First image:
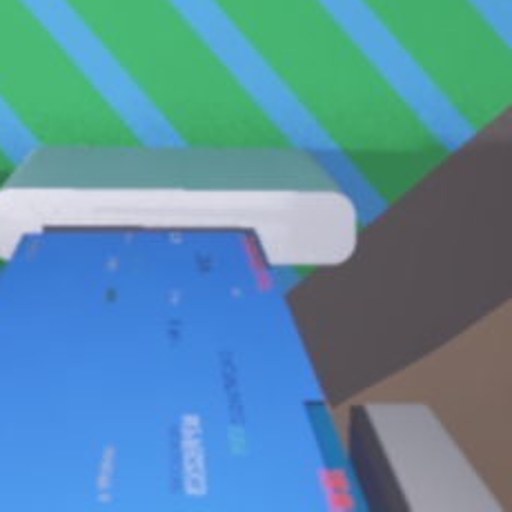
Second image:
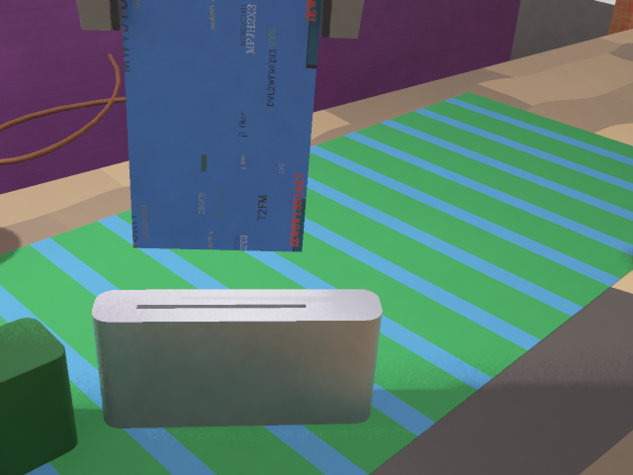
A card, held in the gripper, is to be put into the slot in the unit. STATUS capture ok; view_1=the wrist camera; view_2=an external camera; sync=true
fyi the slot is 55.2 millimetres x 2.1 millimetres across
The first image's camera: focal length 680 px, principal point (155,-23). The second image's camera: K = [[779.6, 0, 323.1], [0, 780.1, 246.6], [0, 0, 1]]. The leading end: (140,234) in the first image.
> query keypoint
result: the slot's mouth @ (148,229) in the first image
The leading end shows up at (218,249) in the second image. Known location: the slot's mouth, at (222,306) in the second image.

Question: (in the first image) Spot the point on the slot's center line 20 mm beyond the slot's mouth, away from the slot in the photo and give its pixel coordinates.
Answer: (145,262)

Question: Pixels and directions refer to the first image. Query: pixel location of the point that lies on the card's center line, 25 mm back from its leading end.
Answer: (137,283)

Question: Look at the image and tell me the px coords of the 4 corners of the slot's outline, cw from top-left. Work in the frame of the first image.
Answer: (42,224), (254,226), (254,234), (42,232)

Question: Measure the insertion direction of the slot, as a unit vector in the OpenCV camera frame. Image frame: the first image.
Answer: [0.02, 0.00, 1.00]

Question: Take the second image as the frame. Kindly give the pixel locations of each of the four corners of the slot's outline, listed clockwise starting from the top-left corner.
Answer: (138,304), (305,304), (305,307), (137,308)

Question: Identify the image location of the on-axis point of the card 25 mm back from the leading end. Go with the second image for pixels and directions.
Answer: (219,179)

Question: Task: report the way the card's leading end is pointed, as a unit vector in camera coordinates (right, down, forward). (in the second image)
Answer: [-0.08, 0.86, 0.51]

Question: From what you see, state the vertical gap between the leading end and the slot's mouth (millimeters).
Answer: 18.3

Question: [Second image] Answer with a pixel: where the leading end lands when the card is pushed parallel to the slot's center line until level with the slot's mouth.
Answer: (219,296)

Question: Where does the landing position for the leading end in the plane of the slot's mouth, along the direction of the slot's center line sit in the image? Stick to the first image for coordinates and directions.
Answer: (143,207)

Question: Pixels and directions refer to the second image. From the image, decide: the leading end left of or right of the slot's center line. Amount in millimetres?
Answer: 1.0 mm left

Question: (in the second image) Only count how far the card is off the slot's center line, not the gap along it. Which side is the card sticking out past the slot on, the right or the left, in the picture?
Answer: left

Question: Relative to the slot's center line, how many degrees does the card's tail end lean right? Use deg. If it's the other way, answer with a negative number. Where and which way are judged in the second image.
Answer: 1

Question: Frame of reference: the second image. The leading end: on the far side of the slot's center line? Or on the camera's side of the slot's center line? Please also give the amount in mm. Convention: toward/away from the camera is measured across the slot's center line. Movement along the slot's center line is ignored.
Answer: 5.8 mm to the far side
